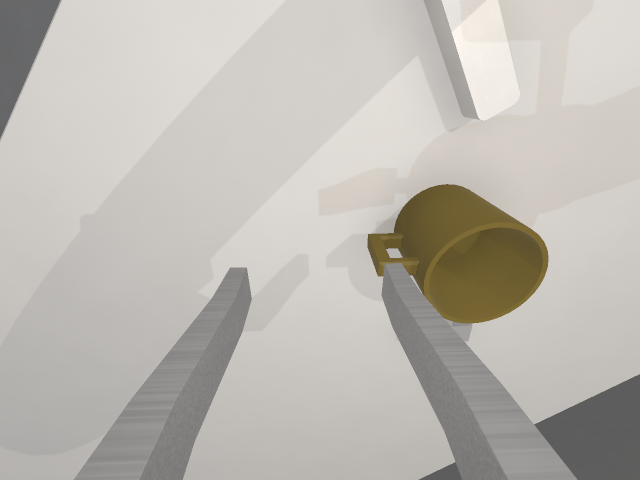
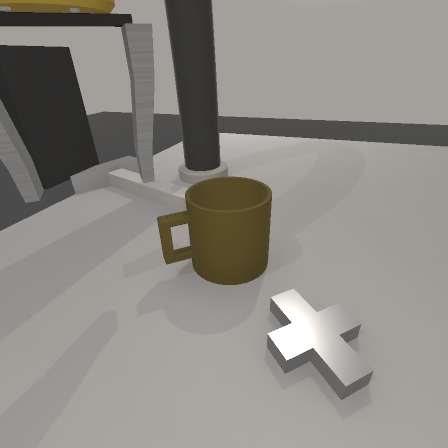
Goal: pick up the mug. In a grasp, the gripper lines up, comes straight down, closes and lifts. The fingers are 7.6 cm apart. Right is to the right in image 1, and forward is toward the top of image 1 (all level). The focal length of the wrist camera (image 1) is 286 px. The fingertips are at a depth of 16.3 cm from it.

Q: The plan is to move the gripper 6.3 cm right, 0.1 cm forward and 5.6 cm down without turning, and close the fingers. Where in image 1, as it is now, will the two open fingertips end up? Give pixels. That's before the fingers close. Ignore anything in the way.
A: (349, 235) and (450, 233)

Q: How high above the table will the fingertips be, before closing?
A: 4.3 cm

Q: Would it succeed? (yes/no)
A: yes

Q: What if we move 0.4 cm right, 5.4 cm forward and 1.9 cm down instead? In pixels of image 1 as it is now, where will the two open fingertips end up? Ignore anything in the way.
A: (252, 180) and (392, 177)

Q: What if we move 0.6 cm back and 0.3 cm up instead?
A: (249, 295) and (383, 291)
